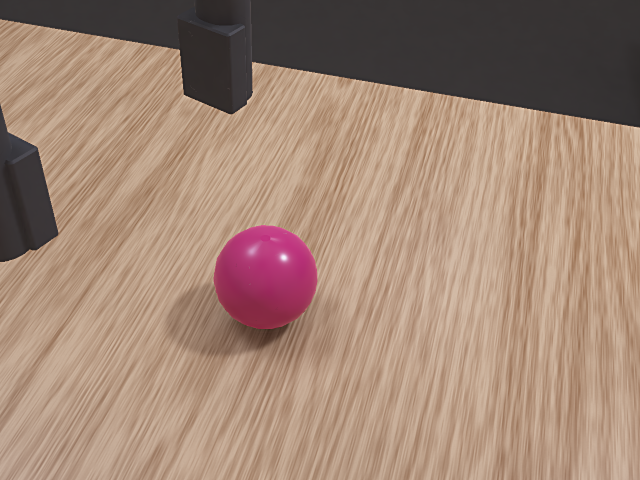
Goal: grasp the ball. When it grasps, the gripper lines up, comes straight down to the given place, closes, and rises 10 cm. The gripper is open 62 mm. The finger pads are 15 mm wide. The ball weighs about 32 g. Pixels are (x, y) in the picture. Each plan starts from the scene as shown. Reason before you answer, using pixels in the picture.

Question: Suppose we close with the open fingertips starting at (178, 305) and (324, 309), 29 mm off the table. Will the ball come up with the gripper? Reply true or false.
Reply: Way in: clear.
The fingers overlap it by 11 mm from their tips.
They meet a corner or a slope.
That's too steep for friction to hold.
Answer: false

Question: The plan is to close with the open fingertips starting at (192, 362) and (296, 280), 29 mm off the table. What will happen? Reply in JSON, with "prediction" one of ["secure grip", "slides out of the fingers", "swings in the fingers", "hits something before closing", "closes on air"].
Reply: Way in: a finger hits the ball at (284, 245).
Answer: {"prediction": "hits something before closing"}

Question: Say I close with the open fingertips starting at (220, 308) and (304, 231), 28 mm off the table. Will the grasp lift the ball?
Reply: Way in: clear.
The fingers overlap it by 18 mm from their tips.
Width at the pads: 44 mm
Once gripped, the pads press on it about 10° from head-on.
Weight: about 32 g
Center of mass: (265, 277), 1 mm horizontally from the middle of where it's gripped
The pads can hold that.
Answer: Yes.
